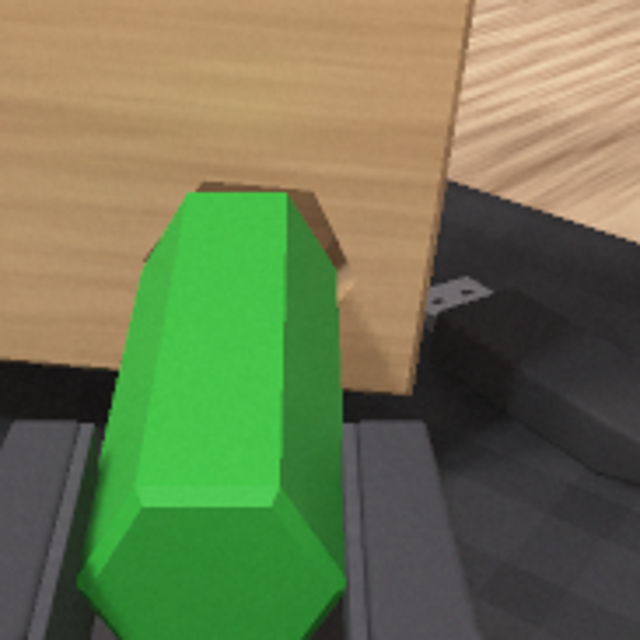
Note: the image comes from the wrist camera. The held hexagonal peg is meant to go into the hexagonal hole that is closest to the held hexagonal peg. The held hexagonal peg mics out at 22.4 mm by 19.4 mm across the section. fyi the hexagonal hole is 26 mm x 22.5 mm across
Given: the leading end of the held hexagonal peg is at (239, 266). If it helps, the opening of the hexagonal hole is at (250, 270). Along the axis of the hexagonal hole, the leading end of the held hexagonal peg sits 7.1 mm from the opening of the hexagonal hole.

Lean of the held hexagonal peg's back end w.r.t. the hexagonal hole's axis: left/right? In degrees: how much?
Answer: 0 degrees
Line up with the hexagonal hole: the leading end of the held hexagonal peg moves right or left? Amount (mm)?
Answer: 1.3 mm right
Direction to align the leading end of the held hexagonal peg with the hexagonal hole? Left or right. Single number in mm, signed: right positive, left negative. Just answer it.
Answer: 1.3
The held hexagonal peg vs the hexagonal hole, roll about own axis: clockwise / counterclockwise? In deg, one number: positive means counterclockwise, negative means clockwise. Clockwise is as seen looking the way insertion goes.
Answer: 6
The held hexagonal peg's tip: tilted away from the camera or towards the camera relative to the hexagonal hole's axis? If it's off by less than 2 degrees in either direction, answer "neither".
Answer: neither
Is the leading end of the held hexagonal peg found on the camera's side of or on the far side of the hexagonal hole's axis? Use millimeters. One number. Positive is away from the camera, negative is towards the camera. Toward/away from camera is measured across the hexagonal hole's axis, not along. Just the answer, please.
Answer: -4.1
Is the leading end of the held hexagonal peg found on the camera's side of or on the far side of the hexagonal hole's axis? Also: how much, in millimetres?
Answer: 4.1 mm to the camera's side
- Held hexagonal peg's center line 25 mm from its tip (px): (229, 379)
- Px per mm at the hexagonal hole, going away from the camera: 7.4
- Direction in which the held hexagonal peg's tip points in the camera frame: [0.00, -0.47, 0.88]
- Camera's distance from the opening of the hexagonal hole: 17.3 cm
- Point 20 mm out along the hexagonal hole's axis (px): (244, 354)
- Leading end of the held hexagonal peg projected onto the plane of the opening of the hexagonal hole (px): (241, 239)
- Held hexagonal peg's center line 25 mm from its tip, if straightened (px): (229, 379)
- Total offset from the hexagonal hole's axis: 4.3 mm
